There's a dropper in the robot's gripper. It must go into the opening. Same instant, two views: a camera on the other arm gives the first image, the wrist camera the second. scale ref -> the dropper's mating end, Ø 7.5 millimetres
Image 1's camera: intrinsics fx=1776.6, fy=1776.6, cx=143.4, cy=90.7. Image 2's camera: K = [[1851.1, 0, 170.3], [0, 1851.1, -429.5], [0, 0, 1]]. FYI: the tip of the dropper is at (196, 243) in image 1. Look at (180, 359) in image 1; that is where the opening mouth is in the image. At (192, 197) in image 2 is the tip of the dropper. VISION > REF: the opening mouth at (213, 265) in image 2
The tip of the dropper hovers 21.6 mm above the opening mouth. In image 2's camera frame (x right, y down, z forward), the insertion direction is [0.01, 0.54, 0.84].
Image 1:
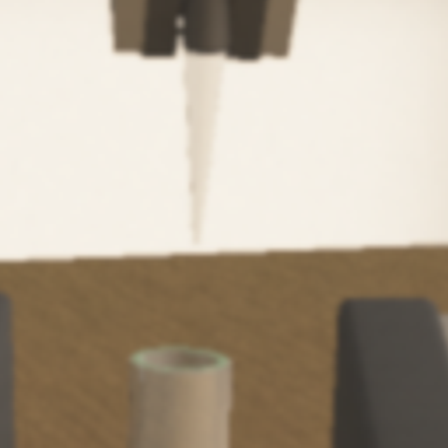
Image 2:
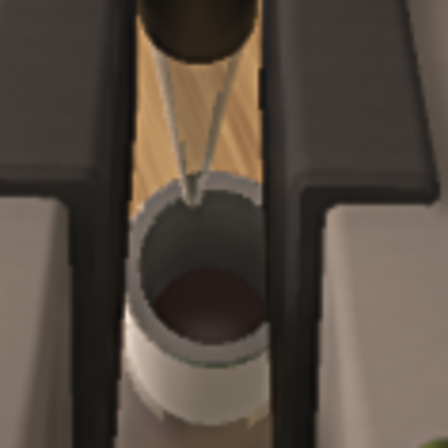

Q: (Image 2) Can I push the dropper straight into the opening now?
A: Not yet. Swing the dropper's top 7° down in the image, pivoting on its lower end. Then slide it straight in.
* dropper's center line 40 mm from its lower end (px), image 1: (205, 23)
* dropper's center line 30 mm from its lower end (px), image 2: (197, 45)
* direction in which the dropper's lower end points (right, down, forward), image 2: [0.00, 0.63, 0.77]
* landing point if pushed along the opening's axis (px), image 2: (192, 254)
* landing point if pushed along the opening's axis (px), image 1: (192, 361)
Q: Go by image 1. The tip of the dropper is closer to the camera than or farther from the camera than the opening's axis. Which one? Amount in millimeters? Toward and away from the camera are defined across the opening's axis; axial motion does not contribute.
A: closer, 0.8 mm
